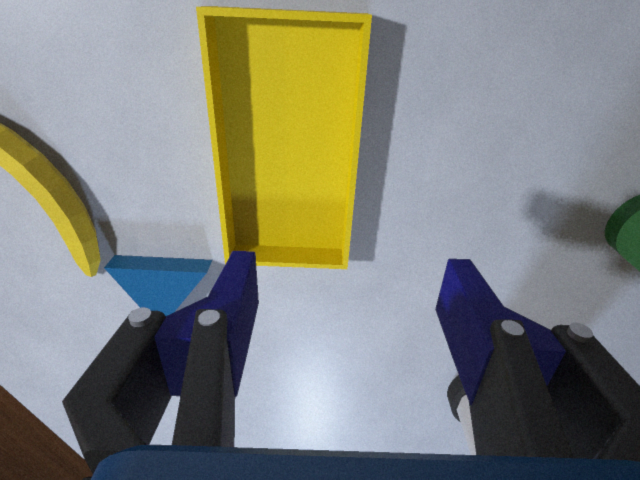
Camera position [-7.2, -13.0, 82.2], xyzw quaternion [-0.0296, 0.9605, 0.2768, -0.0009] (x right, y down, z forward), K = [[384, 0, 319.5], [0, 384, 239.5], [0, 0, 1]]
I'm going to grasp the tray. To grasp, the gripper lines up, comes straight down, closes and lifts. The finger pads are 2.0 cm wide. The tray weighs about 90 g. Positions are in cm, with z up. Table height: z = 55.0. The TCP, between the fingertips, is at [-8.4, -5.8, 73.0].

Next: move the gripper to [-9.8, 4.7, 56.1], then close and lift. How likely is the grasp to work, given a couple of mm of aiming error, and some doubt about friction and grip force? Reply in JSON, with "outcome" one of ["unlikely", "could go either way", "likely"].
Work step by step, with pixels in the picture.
Open fingertips: [309, 254] and [377, 256]
Their height above the table: 1.1 cm
Way in: a finger hits the tray at [300, 267].
Answer: {"outcome": "unlikely"}

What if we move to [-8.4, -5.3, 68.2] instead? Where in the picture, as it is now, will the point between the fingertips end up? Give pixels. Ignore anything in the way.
[342, 219]

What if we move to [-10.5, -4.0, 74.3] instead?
[414, 358]

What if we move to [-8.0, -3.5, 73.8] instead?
[330, 352]

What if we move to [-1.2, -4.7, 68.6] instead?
[167, 226]
